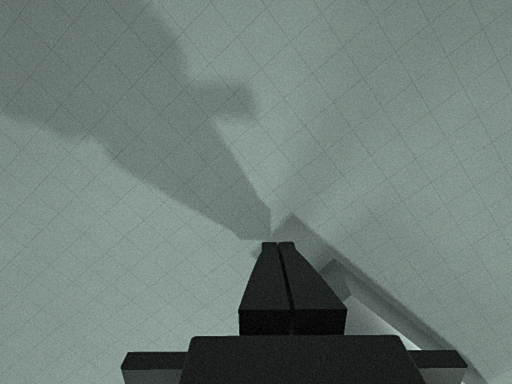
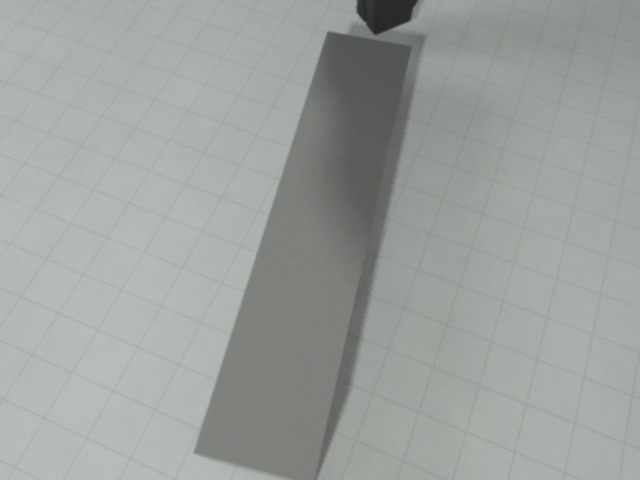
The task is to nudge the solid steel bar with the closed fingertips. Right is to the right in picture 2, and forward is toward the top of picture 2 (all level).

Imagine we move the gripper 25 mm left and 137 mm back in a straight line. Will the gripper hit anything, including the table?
Yes
